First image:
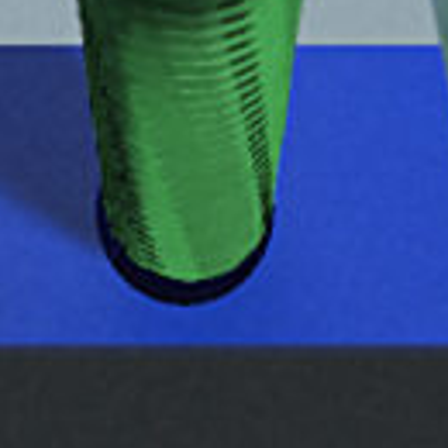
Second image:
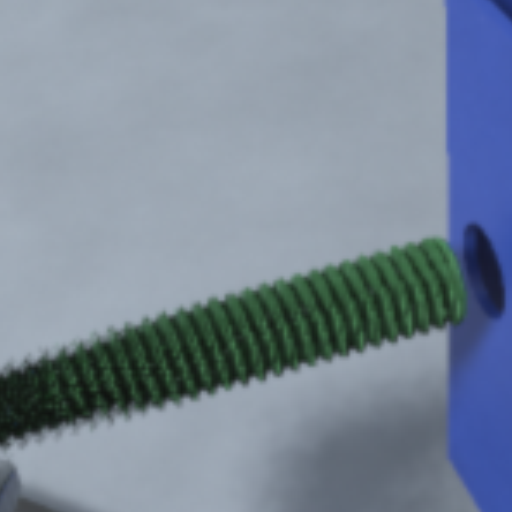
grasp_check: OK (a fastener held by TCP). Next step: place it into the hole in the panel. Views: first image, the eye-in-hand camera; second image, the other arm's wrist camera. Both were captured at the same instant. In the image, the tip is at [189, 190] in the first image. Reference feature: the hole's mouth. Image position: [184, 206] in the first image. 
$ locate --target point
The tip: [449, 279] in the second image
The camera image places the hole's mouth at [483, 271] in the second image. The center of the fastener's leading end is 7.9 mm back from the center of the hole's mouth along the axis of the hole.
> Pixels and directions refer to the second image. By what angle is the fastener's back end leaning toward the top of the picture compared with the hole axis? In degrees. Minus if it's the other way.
0
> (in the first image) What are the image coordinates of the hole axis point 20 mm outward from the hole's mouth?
[184, 158]
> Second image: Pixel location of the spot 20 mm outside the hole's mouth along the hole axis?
[396, 295]
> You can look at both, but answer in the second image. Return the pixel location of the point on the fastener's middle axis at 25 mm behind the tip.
[338, 310]
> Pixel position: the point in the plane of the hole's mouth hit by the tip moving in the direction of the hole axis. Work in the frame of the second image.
[484, 270]
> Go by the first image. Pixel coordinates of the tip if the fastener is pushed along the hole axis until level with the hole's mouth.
[189, 208]
